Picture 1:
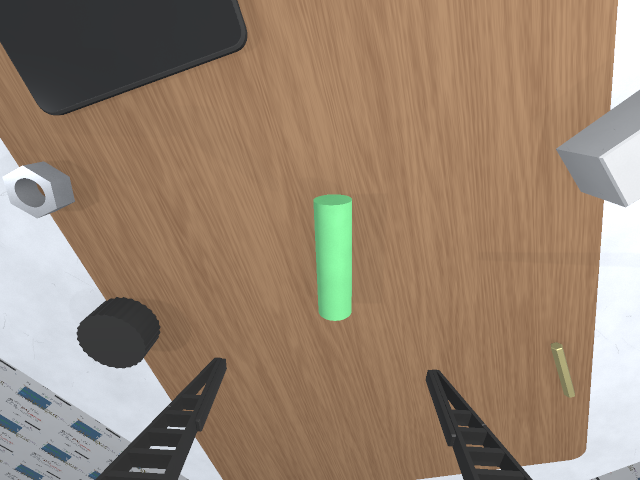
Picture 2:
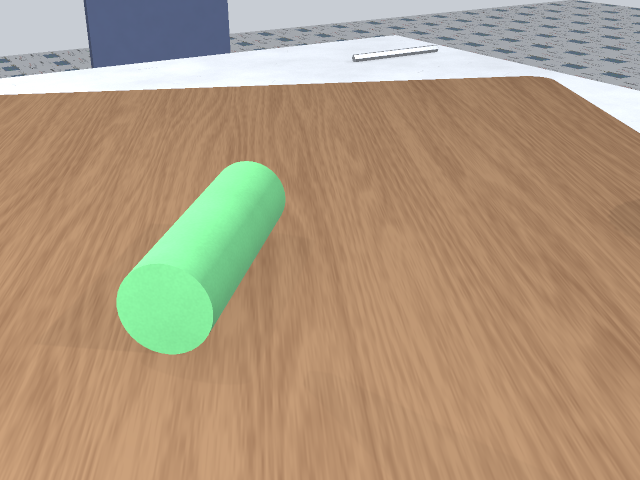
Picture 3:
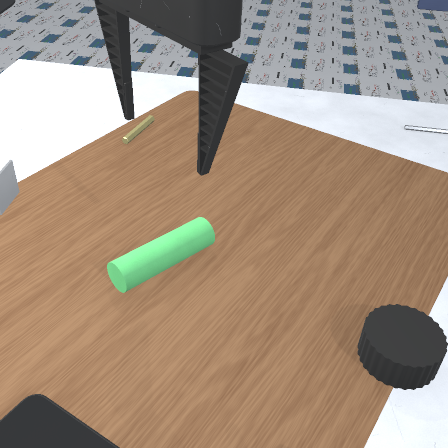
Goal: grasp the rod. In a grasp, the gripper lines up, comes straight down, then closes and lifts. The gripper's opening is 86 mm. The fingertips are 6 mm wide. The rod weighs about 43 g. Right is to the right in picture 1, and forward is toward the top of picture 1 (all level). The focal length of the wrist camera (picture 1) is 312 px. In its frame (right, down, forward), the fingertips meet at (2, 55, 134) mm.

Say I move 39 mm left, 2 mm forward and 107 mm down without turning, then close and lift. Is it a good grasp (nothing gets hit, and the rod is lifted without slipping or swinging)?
No.

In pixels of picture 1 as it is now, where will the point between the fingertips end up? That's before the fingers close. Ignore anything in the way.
(275, 253)
